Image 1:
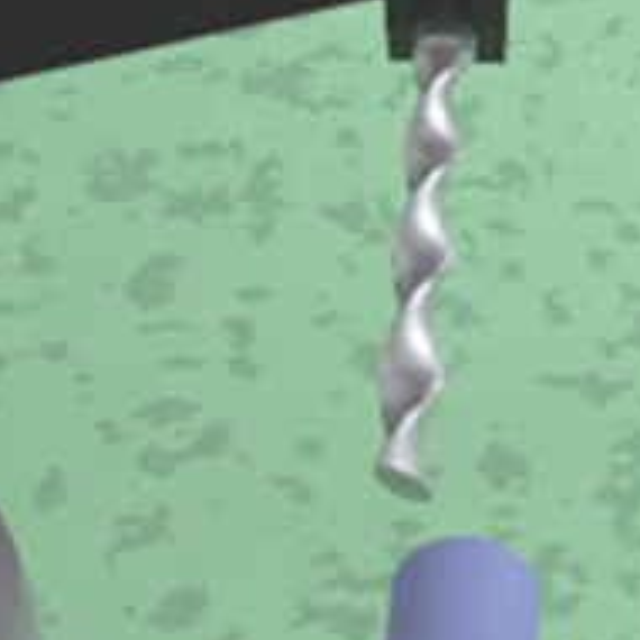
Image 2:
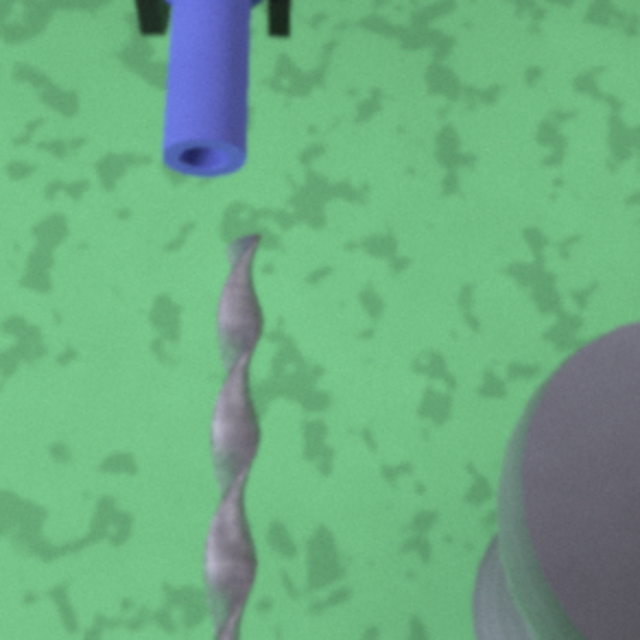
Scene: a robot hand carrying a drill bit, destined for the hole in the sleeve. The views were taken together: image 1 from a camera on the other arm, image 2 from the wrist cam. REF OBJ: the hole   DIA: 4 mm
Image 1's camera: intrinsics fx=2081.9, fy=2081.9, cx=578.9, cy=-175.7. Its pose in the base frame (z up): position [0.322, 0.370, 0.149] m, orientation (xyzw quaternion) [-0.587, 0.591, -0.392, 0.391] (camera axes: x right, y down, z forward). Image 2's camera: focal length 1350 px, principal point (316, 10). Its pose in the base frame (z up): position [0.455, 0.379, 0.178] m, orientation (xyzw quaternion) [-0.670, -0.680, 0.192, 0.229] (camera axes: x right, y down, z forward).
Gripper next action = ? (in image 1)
Tilt the drill bit's tail end 10.9 deg to the far side, pivoting on its leading end. Move the drill bit 4 mm right. Then slide it straight in.
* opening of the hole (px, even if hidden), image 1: (464, 595)
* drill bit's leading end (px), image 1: (402, 483)
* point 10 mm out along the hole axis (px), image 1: (473, 462)
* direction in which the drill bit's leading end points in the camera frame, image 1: [0.00, 0.52, -0.85]
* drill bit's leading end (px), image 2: (243, 243)
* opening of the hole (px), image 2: (204, 158)
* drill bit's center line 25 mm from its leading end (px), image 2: (230, 547)
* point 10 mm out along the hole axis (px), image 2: (198, 269)
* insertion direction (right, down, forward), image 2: [0.00, -0.84, 0.54]
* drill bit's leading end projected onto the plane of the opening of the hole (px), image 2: (246, 157)
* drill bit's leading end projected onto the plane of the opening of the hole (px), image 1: (390, 589)
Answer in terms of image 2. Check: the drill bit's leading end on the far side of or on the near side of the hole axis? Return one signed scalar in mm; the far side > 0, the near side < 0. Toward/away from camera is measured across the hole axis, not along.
0
